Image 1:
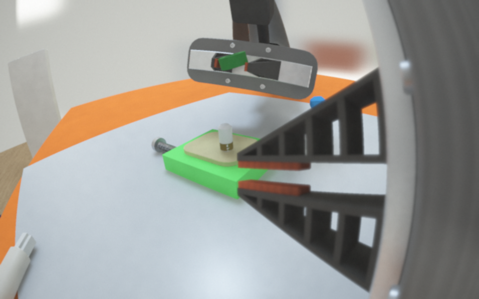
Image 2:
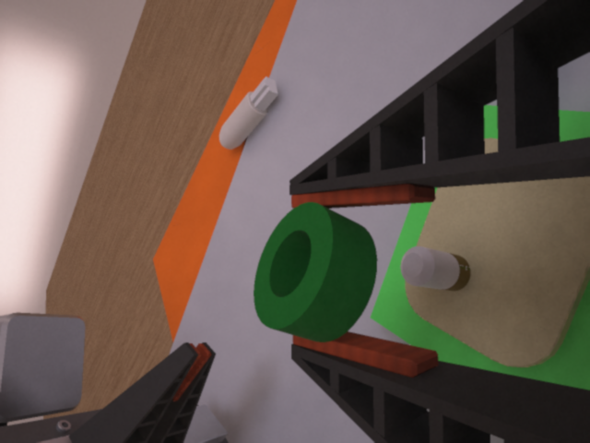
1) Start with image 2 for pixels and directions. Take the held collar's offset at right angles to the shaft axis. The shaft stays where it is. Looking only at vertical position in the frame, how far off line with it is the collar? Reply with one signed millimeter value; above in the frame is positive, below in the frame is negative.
-5 mm

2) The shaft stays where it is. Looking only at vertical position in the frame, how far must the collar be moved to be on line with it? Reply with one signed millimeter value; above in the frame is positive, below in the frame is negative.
+5 mm

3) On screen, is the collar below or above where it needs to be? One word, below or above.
below

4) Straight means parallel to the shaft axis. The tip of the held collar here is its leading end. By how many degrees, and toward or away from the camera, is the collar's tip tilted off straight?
7 degrees, toward the camera.

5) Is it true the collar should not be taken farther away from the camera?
No

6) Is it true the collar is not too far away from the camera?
Yes

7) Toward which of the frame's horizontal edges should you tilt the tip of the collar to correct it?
Toward the top edge

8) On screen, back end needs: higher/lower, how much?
Lower, 11°
